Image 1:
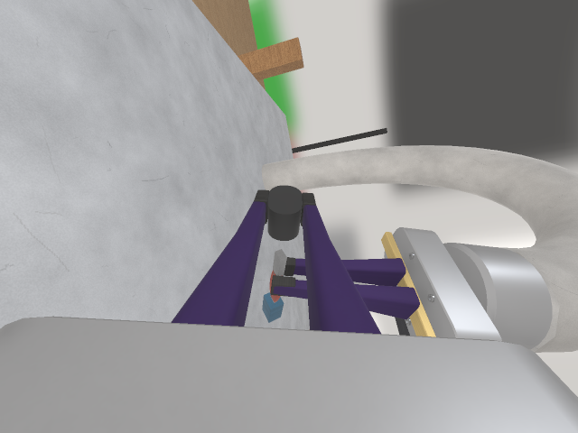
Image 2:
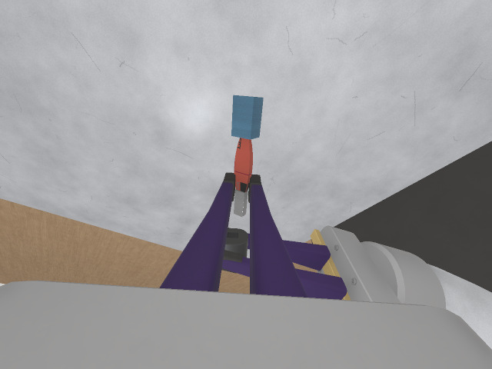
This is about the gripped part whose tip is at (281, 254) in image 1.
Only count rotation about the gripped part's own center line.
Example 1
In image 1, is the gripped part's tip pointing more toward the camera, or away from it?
Toward
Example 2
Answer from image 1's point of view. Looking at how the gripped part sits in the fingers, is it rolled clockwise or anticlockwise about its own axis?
Anticlockwise
